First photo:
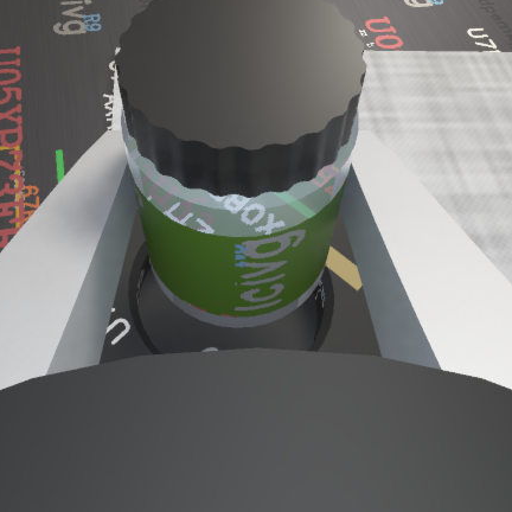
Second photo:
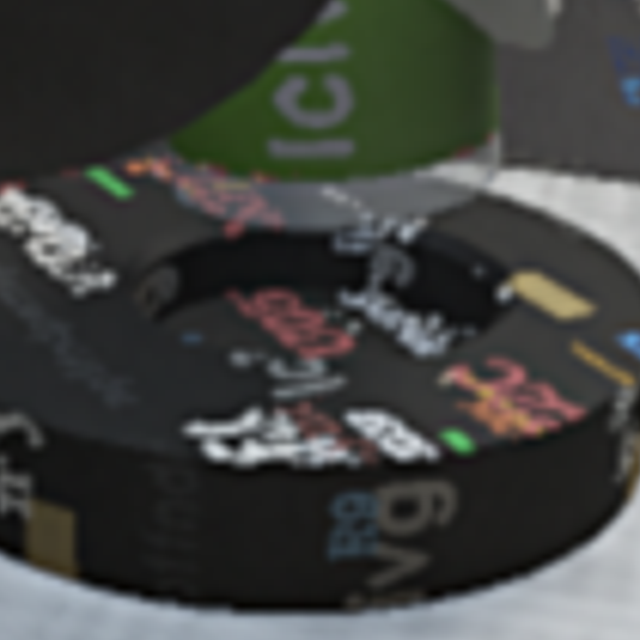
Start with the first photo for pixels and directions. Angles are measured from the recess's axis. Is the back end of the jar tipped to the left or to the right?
left

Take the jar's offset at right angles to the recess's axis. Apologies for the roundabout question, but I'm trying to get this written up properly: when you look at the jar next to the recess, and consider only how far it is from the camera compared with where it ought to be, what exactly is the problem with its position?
It's too far from the camera

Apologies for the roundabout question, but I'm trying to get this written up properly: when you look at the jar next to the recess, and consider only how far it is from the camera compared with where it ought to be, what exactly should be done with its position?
Move it closer to the camera

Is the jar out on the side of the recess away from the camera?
Yes

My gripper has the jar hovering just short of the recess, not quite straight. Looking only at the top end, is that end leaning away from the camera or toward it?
Toward the camera.

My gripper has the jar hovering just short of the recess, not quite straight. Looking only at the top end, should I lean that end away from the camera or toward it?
Away from the camera.

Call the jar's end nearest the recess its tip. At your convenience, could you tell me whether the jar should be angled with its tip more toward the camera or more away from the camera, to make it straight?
Toward
